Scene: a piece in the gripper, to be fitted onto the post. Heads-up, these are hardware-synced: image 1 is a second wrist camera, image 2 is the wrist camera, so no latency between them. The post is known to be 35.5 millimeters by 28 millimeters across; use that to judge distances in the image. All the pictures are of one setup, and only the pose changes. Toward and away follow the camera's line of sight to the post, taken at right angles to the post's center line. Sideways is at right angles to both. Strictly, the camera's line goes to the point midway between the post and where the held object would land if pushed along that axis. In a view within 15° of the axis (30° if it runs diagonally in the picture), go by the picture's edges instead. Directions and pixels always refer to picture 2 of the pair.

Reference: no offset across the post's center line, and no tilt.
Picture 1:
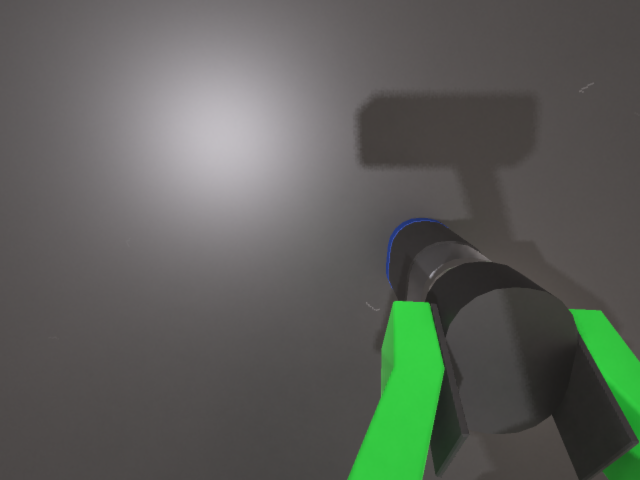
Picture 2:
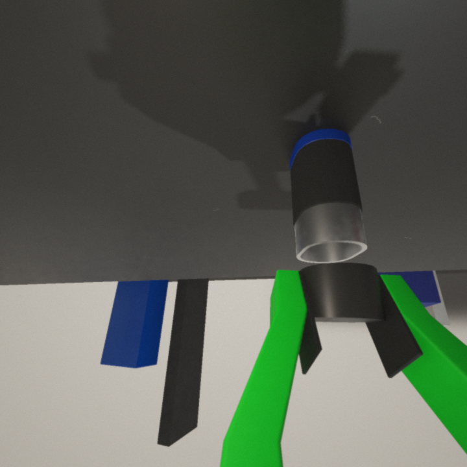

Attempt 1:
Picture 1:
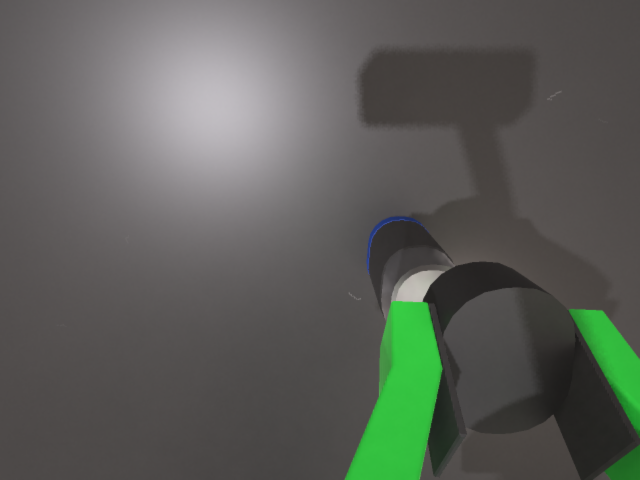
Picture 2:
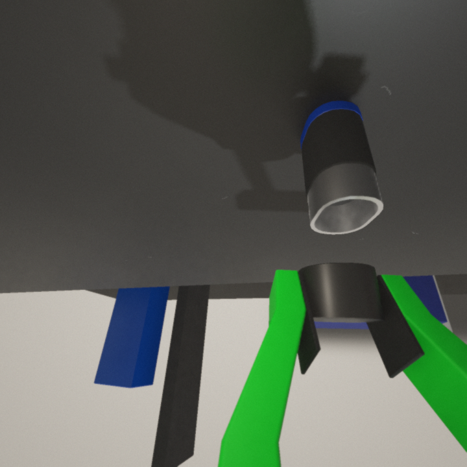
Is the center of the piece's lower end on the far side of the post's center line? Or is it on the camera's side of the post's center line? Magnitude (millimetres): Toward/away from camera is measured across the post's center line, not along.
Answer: 5.6 mm to the far side

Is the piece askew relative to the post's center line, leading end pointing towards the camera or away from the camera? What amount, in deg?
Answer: 4 degrees towards

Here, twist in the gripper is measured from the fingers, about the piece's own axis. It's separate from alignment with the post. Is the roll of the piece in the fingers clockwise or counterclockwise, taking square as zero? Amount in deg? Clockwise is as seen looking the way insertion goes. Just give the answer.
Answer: 7 degrees counterclockwise

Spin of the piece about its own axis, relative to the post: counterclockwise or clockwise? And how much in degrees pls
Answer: 7 degrees counterclockwise

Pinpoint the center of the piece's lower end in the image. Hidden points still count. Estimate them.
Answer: (331,273)

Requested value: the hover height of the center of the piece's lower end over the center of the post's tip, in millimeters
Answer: 25.2

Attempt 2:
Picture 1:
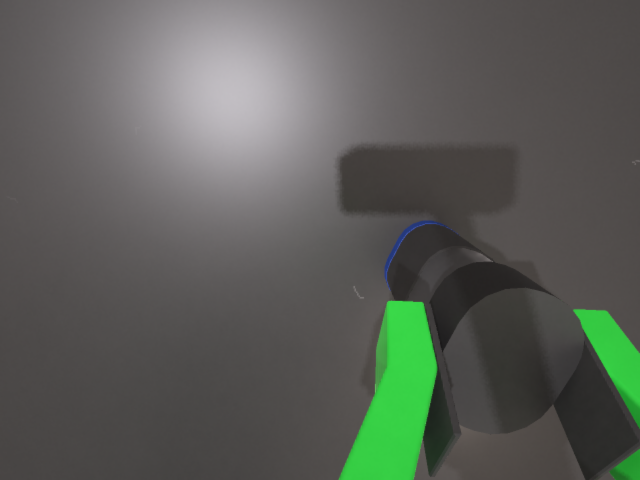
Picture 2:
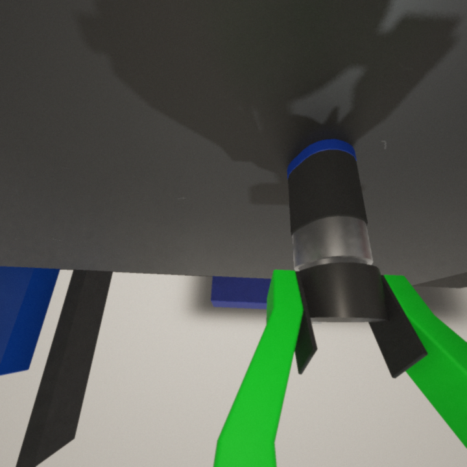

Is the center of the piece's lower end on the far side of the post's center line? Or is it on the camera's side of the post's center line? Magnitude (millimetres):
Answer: 0.0 mm

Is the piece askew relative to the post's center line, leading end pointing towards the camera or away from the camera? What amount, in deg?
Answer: 0 degrees

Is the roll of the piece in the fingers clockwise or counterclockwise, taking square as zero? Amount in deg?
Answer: 20 degrees clockwise

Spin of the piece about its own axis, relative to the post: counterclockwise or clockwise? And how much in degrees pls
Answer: 2 degrees counterclockwise

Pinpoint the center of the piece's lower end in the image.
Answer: (331,273)

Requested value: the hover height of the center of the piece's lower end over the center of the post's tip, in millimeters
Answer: 3.3

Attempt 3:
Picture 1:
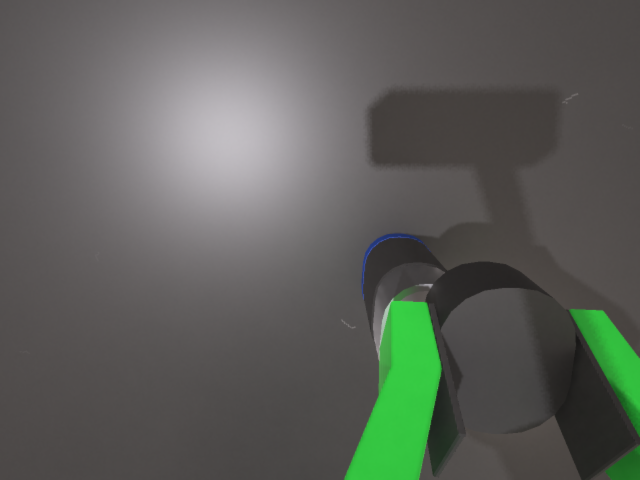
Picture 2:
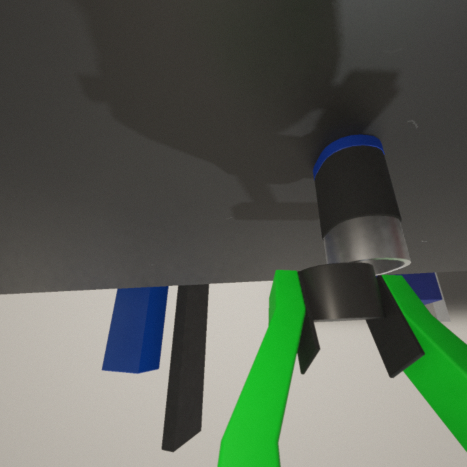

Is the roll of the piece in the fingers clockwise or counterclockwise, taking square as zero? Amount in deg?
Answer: 4 degrees counterclockwise

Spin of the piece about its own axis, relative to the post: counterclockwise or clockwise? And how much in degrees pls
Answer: 4 degrees counterclockwise

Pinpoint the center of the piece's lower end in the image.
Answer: (329,273)

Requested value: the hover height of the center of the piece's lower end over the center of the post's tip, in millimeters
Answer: 1.0
